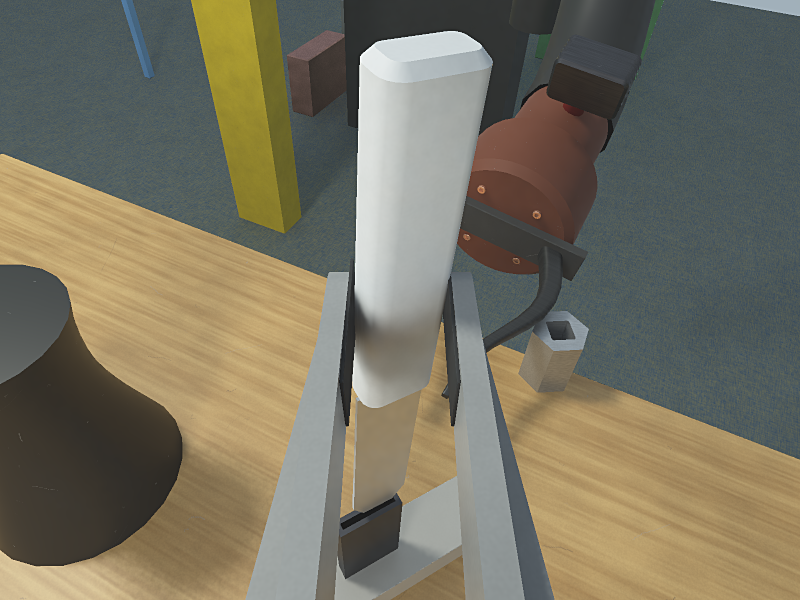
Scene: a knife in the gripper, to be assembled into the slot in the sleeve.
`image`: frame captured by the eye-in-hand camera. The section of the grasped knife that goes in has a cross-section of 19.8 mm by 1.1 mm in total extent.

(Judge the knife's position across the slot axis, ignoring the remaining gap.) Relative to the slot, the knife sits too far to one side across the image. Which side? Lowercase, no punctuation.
right

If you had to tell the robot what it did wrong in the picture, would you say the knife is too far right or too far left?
I'd say it's too far right.

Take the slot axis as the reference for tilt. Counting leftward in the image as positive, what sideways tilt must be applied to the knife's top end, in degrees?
2°

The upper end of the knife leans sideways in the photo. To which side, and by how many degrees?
Right, 2°

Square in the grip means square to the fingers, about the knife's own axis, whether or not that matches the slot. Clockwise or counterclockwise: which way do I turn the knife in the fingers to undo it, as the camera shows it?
clockwise

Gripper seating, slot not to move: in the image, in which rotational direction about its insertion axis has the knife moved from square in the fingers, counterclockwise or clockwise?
Counterclockwise

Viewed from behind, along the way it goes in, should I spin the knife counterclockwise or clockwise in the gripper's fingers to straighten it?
clockwise

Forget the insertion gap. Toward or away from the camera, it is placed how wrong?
Too far away from the camera

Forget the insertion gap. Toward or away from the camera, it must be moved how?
Toward the camera

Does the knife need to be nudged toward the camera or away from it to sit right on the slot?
Toward it
